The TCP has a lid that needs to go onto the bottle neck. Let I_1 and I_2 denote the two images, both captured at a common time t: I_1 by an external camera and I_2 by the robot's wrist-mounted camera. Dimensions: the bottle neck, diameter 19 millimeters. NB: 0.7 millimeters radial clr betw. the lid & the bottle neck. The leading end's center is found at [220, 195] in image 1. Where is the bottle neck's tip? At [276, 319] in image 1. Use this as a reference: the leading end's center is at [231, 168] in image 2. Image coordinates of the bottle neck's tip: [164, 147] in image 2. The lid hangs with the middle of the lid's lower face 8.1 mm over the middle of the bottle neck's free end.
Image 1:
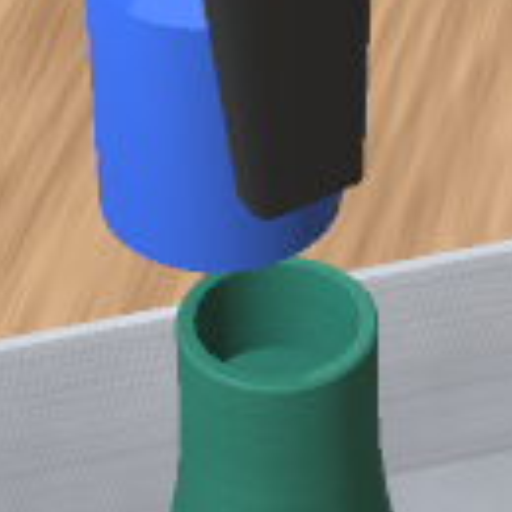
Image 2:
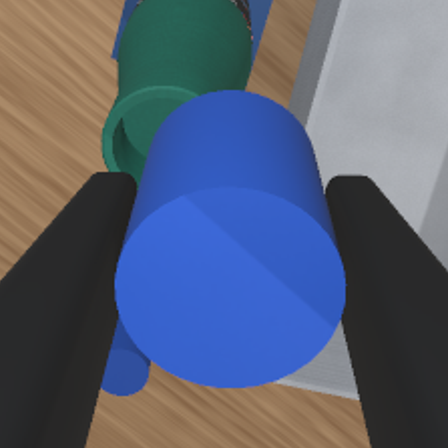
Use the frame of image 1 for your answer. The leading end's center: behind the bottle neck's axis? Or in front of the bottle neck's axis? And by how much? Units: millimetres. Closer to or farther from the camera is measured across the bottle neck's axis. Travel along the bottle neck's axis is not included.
8.5 mm behind
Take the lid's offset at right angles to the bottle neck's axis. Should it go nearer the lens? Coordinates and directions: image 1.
Yes
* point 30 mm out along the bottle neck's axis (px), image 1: [271, 62]
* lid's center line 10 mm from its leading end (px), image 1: [217, 111]
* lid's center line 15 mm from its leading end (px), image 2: [230, 225]
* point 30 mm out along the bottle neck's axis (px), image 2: [138, 261]
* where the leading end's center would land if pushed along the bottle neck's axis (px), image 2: [231, 144]
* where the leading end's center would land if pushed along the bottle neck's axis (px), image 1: [222, 261]
